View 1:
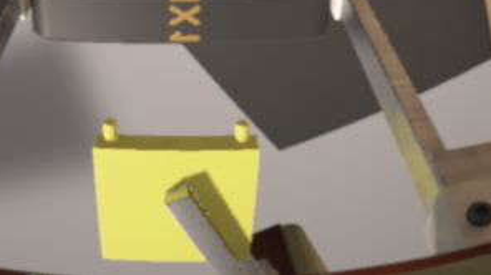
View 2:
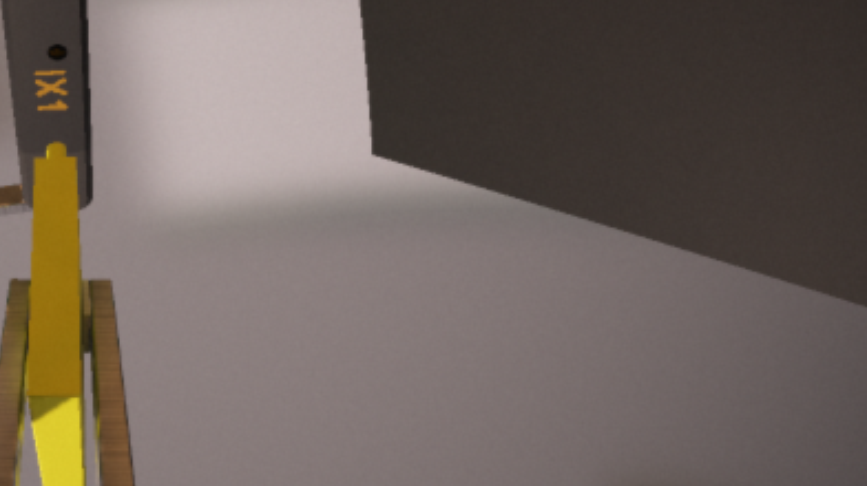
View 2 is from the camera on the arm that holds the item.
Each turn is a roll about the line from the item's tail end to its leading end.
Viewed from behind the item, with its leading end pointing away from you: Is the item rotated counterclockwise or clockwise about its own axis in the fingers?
Counterclockwise

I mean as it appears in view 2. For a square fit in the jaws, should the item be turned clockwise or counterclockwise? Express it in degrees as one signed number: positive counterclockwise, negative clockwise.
-2.8
